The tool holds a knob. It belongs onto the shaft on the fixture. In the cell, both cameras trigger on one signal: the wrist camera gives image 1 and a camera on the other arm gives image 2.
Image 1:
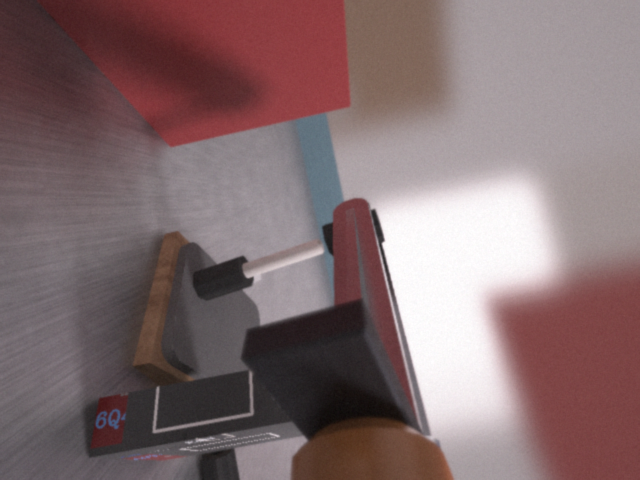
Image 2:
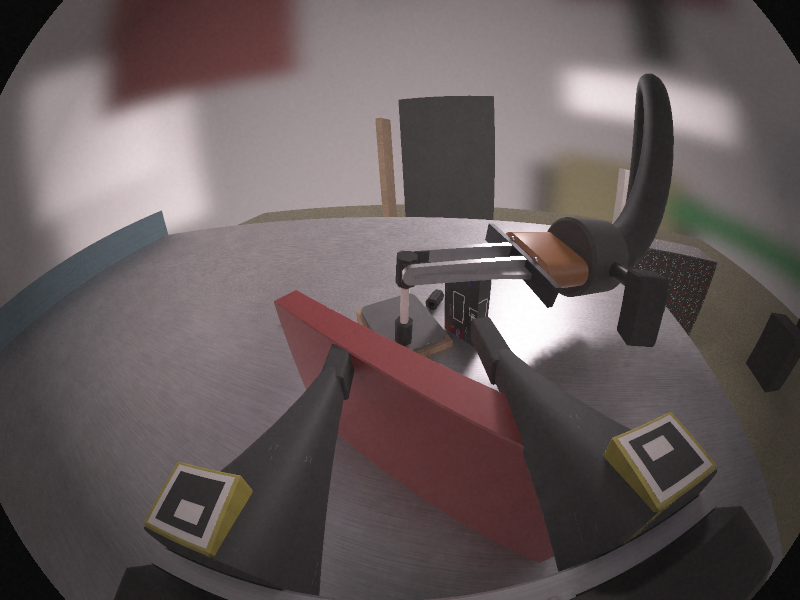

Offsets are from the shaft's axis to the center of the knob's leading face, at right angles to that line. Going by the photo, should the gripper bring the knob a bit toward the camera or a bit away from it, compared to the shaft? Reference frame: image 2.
A bit away from the camera, 1.1 mm.
